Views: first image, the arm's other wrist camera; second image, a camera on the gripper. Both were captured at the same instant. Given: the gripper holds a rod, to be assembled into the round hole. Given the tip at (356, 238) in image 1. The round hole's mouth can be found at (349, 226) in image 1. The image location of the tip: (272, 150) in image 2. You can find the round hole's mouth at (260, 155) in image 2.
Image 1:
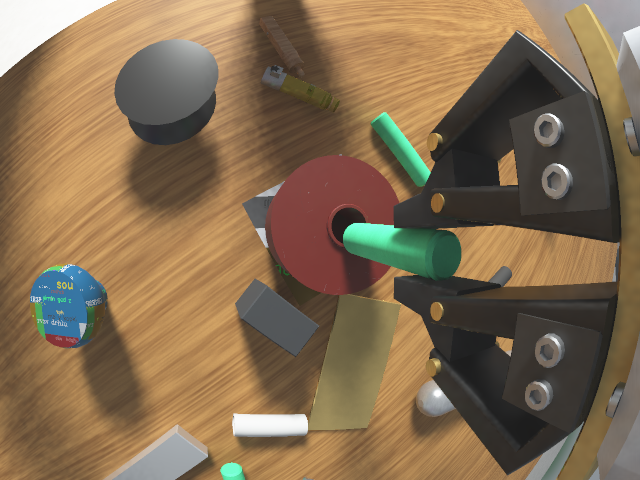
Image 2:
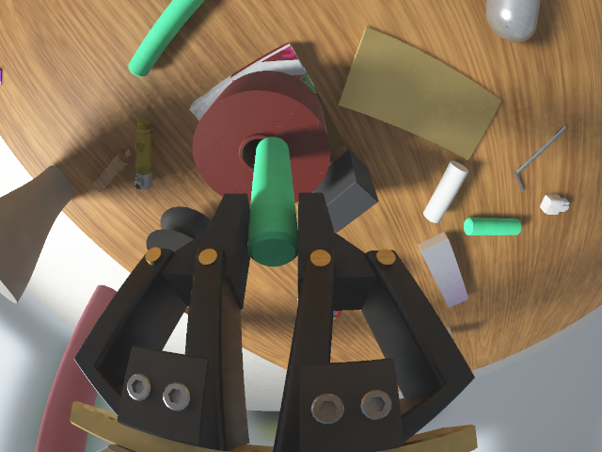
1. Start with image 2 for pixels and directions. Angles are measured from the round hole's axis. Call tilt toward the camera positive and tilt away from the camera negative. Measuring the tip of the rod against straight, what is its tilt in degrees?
-4°

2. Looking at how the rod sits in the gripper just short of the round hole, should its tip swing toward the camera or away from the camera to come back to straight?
Its tip should swing 4° toward the camera.

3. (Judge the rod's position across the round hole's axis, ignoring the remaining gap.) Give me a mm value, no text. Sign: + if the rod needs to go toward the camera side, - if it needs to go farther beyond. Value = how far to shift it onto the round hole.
-4.5

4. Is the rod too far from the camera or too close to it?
Too close to the camera, by 4.5 mm.

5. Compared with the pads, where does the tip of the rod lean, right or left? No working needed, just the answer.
left

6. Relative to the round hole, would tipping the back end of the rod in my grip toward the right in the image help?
No

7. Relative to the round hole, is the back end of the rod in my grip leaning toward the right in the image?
Yes
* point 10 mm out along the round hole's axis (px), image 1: (357, 225)
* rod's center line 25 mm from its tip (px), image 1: (383, 243)
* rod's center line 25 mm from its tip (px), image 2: (272, 179)
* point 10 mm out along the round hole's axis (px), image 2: (258, 166)
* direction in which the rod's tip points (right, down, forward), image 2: [-0.09, -0.69, 0.71]
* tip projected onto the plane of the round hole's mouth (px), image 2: (272, 149)
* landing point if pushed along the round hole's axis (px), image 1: (355, 238)
